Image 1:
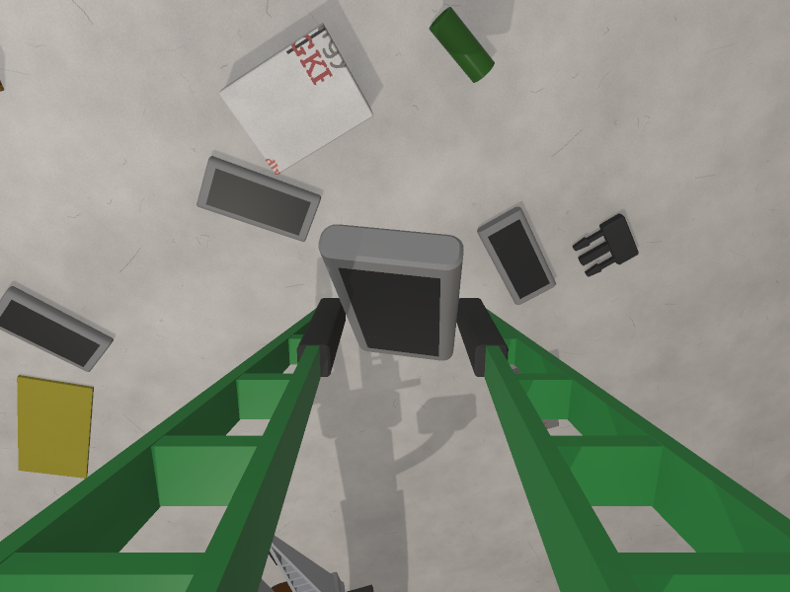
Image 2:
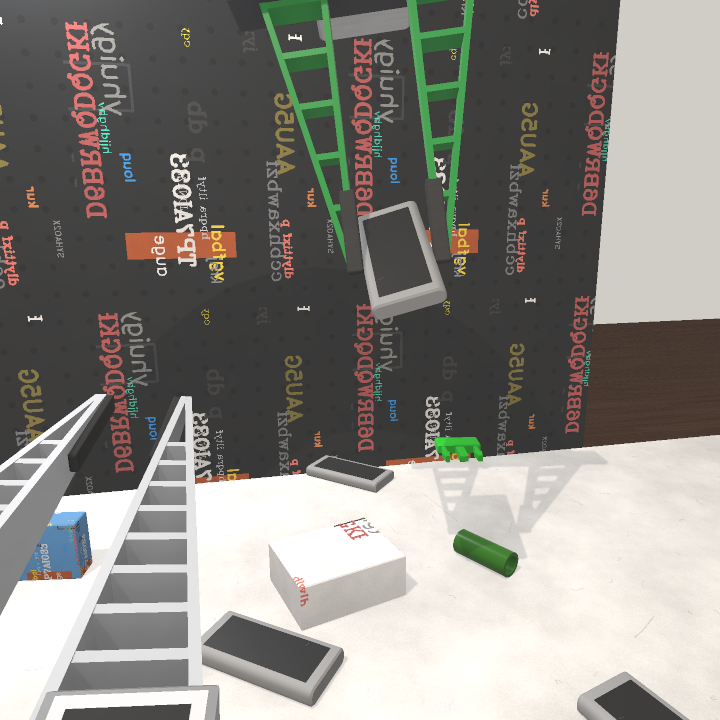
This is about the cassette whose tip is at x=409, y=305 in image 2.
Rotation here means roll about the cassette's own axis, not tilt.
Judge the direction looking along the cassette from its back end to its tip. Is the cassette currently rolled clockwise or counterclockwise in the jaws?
Clockwise

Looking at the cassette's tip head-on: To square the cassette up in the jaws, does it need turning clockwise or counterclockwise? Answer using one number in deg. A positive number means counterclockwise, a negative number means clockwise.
-9

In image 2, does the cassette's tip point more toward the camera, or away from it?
Toward
